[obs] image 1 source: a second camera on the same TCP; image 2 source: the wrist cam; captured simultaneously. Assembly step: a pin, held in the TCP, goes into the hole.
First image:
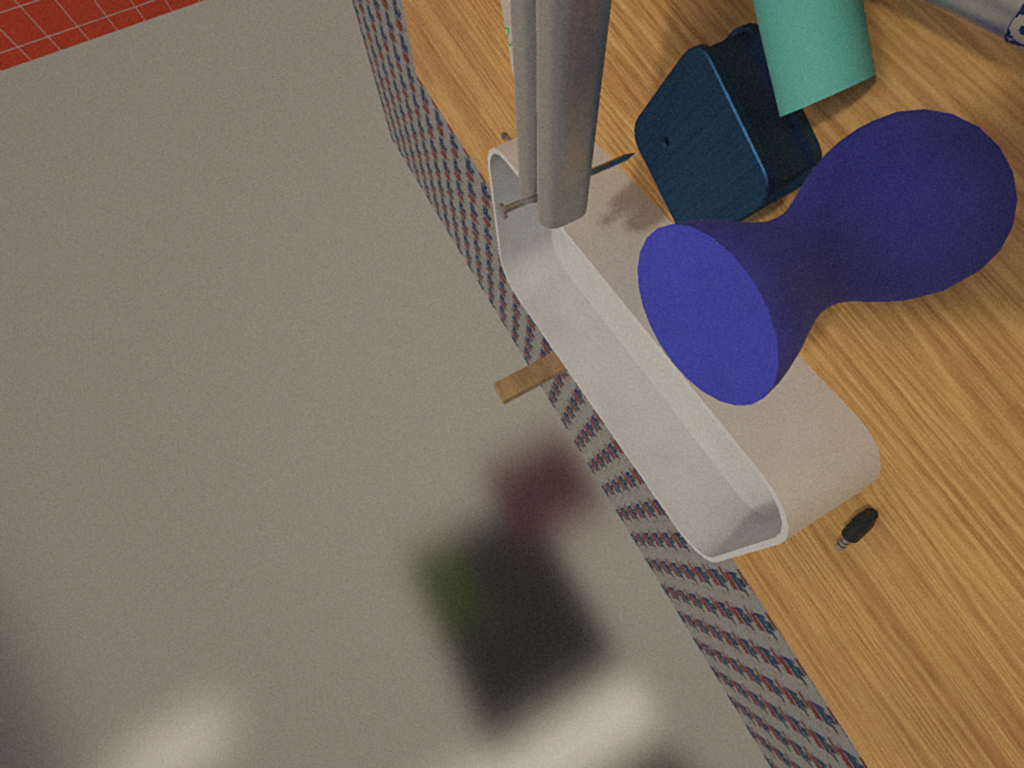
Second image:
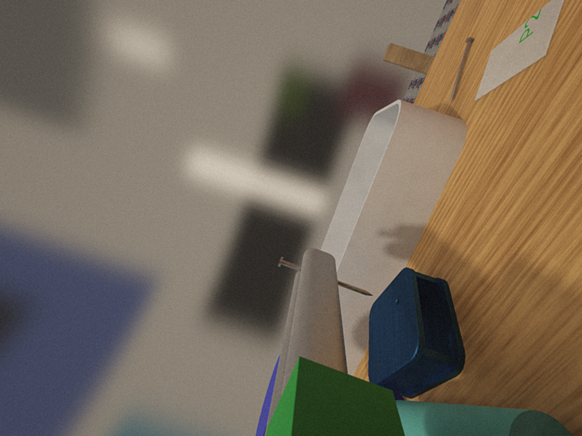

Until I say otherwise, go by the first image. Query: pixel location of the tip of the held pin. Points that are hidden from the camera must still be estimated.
[634, 153]
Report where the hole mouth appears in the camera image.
[666, 142]
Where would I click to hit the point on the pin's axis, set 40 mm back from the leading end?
[523, 201]
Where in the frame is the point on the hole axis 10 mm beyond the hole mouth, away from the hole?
[640, 154]
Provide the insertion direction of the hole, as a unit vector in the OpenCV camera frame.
[0.87, -0.46, 0.16]
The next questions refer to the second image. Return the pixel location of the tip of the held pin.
[372, 295]
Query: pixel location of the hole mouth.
[397, 301]
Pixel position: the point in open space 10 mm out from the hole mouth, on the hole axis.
[377, 295]
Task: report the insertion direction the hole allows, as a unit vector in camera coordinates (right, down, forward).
[0.95, 0.32, -0.01]
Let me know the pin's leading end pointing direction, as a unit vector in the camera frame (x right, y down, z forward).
[0.94, 0.34, -0.01]
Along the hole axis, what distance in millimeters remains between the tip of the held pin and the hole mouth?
12.8 mm
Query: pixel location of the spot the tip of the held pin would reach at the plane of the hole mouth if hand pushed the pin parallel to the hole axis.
[398, 304]
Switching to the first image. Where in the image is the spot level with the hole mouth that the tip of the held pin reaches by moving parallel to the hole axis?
[667, 138]
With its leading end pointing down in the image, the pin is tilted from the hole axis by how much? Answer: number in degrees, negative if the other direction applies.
1
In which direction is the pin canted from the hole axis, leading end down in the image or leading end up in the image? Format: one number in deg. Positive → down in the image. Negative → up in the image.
1
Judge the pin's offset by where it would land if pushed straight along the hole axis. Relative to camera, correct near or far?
Far
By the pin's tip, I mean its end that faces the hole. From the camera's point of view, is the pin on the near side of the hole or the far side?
The near side.
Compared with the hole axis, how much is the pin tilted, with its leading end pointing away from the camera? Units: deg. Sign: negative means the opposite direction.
-1
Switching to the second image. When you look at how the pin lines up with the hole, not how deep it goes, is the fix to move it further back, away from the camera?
Yes
